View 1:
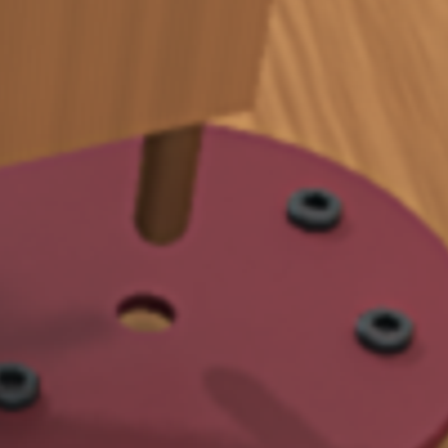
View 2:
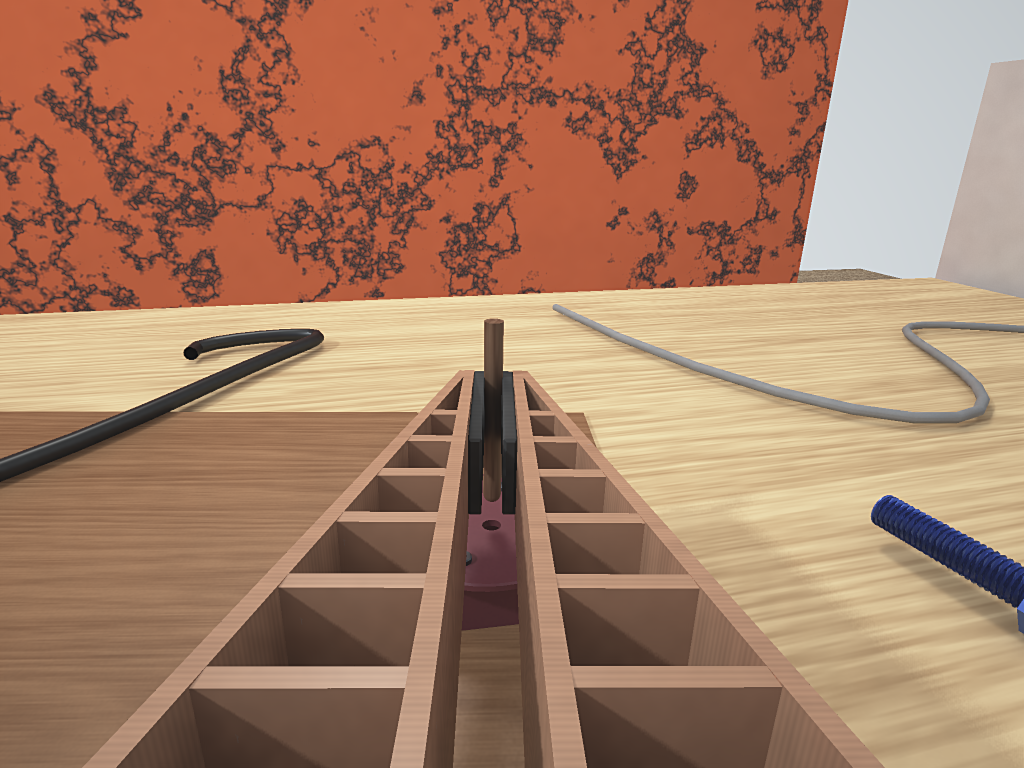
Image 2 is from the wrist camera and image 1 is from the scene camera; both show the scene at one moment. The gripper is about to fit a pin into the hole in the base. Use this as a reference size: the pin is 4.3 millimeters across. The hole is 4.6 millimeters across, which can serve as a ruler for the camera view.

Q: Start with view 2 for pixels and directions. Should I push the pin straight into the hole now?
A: Yes. It's lined up and straight, so push it straight in.
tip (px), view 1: (158, 240)
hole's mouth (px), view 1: (146, 312)
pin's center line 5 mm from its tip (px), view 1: (166, 184)
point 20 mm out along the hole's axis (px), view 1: (178, 87)
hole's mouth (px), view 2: (491, 525)
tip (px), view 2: (491, 500)
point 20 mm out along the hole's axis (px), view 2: (492, 451)
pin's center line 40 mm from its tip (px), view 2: (493, 341)
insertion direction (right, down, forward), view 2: [-0.02, 0.93, 0.35]
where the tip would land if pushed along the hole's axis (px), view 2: (491, 524)
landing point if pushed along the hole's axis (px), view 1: (148, 312)
